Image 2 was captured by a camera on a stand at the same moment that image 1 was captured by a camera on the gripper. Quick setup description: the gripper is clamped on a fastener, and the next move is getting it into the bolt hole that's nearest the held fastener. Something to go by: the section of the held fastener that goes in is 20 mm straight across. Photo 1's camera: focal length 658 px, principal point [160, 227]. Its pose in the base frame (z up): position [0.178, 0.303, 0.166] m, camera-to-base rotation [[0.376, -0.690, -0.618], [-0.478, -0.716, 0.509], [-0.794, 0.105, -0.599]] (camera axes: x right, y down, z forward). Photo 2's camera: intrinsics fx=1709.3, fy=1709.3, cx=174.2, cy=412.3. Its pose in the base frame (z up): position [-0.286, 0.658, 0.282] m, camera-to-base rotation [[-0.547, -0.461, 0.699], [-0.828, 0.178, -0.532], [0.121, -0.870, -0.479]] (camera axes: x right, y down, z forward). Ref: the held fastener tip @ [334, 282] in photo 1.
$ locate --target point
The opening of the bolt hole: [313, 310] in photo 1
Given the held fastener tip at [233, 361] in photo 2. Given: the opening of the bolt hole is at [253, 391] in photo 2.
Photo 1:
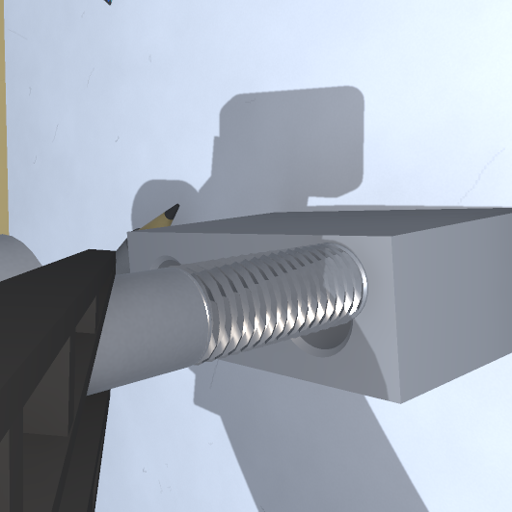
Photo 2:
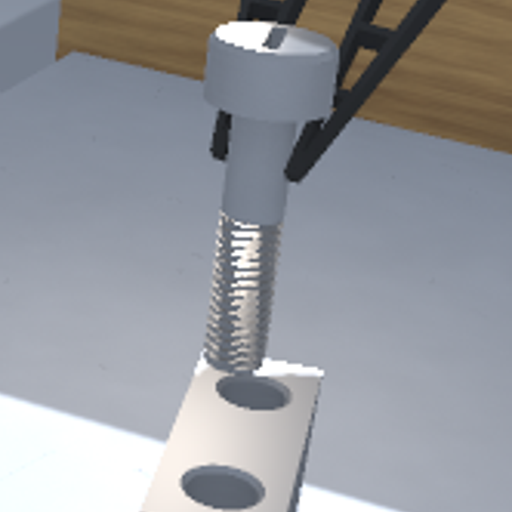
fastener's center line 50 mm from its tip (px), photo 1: [175, 317]
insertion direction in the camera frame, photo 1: [0.79, -0.10, 0.60]
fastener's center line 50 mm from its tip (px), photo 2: [252, 212]
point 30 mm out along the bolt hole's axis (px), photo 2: [268, 304]
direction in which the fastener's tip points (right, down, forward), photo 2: [-0.10, 0.89, 0.45]
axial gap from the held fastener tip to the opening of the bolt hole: 4 mm
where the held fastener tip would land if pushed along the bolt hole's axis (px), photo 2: [231, 371]
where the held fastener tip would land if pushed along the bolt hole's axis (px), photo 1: [344, 280]

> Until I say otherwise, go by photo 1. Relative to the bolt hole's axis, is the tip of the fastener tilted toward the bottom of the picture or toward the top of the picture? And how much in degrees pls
down, 1°

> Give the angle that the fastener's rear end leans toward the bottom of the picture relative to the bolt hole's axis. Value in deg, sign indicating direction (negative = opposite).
-1

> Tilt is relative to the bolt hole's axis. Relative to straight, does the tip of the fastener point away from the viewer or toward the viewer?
away

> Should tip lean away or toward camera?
toward

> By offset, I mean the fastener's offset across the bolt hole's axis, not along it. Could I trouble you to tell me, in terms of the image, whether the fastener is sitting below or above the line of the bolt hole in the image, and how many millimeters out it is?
Above, 5 mm

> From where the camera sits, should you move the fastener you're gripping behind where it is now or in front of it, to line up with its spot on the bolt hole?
Behind
